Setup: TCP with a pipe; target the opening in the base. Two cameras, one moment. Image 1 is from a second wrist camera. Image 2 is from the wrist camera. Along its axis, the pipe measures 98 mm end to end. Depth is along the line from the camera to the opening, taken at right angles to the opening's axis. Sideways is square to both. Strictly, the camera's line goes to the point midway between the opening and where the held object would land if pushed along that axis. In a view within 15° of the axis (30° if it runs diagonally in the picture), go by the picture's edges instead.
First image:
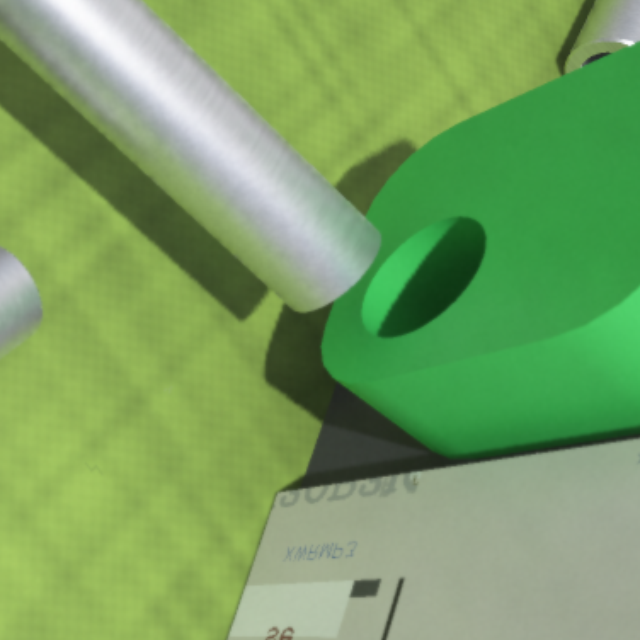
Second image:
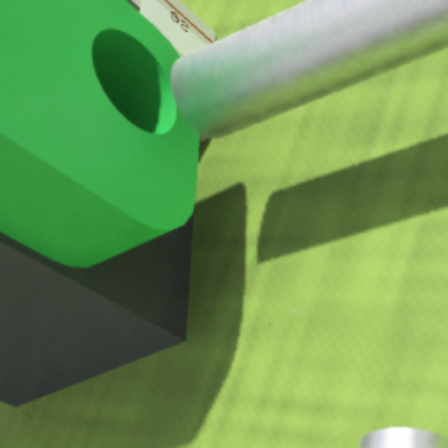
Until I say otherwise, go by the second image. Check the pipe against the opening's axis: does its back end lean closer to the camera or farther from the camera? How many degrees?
5.2° closer

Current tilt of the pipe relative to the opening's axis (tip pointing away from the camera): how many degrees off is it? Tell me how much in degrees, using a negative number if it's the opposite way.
5.2

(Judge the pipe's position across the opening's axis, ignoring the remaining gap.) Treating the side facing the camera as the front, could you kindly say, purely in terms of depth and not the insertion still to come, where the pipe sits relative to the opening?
Behind it

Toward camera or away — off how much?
5.2 mm away from the camera.

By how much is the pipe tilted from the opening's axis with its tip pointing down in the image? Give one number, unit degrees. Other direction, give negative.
-2.8

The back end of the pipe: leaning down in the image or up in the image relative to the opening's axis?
down
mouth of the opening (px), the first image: x=421, y=277
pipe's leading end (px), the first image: x=333, y=269
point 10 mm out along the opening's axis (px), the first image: x=367, y=234
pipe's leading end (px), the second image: x=202, y=97
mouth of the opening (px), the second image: x=136, y=81
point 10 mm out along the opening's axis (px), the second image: x=179, y=58
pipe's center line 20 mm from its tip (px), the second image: x=290, y=60
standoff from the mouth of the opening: 6.5 mm
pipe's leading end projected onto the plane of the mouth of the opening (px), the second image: x=174, y=112
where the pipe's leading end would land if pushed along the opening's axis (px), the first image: x=367, y=295

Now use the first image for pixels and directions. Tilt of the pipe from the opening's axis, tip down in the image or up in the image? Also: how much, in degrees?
4.9° down

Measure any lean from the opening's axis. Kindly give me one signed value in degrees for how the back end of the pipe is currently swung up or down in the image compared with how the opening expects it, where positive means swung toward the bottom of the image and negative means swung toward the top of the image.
-4.9°
